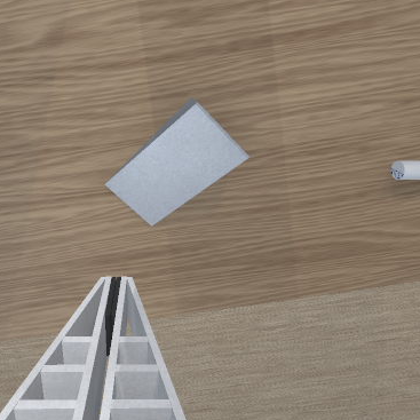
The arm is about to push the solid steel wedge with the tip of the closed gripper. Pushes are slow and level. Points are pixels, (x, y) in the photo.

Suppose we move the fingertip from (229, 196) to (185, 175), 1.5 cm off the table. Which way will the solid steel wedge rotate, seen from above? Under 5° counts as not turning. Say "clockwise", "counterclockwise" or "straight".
clockwise
